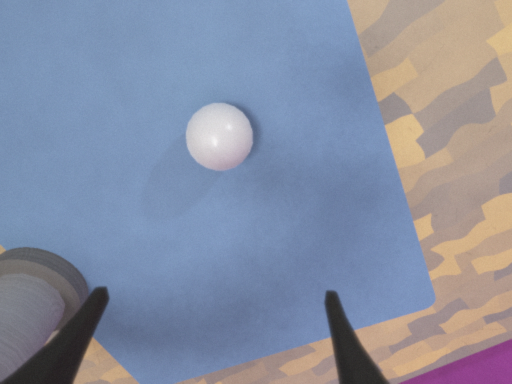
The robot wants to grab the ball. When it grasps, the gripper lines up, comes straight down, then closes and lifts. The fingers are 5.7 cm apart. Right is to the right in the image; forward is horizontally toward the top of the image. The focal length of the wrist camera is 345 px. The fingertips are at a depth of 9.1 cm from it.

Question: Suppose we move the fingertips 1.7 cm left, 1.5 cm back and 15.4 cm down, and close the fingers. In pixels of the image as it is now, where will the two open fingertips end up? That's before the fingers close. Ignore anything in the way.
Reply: (175, 142) and (259, 144)

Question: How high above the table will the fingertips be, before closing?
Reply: 2.6 cm

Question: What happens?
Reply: It's held firmly, and lifts cleanly.
